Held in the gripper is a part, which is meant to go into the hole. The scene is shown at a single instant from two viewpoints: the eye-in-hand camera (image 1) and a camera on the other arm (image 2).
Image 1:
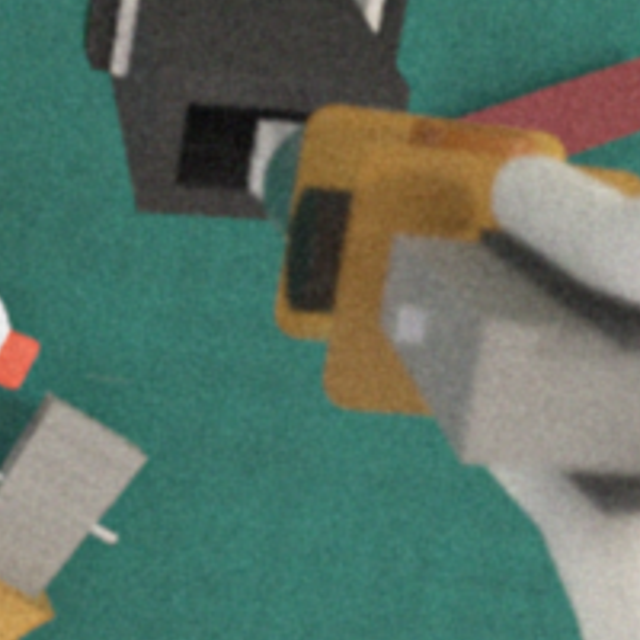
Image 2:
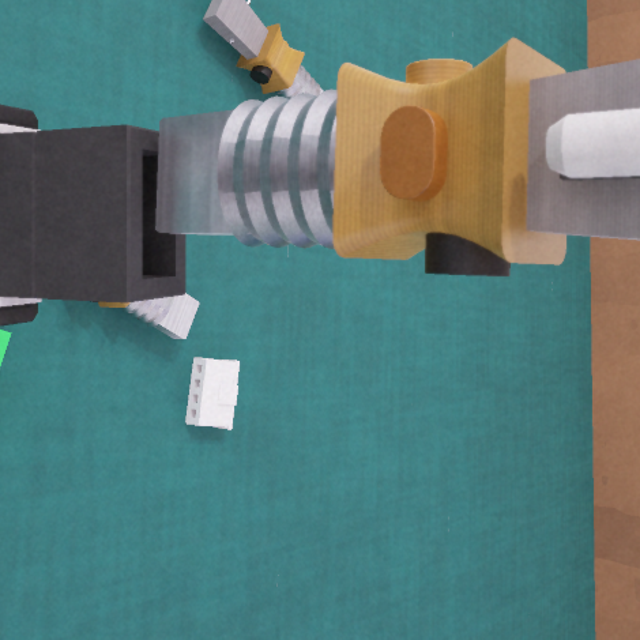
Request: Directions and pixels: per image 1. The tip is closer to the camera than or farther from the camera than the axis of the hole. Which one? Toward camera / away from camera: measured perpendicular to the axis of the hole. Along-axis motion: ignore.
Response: farther

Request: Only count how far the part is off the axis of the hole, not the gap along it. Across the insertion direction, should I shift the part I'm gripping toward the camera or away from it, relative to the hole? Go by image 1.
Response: I should shift it toward the camera.

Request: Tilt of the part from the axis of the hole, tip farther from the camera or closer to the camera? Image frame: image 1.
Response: farther

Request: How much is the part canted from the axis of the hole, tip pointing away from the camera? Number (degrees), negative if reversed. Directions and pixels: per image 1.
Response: 11.3

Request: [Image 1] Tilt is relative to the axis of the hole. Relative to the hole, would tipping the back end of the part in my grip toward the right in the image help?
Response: No

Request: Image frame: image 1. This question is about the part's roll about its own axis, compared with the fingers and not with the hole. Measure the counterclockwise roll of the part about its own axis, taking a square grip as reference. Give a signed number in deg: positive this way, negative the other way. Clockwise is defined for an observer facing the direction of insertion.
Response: -2.6

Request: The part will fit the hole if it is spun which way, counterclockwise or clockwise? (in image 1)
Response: counterclockwise

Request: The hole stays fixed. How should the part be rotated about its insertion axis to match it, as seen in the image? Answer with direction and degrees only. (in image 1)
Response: counterclockwise 2.6 degrees
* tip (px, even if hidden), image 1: (335, 161)
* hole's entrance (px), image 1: (276, 151)
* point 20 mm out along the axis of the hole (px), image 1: (310, 236)
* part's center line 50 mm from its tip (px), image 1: (475, 275)
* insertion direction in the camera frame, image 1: [-0.32, -0.29, 0.90]
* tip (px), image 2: (173, 177)
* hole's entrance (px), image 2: (159, 214)
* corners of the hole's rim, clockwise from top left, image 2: (142, 149), (175, 154), (175, 276), (142, 279)
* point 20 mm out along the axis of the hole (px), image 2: (282, 213)
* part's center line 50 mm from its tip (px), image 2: (502, 160)
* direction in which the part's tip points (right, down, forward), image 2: [-0.79, -0.01, 0.61]
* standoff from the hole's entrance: 3 mm
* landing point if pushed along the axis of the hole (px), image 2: (158, 178)
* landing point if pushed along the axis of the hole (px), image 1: (331, 151)

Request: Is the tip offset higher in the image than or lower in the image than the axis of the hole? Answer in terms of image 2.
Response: higher

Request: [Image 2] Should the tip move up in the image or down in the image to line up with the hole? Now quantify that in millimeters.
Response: down, 5 mm

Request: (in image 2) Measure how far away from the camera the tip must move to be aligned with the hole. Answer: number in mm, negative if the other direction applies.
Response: 0
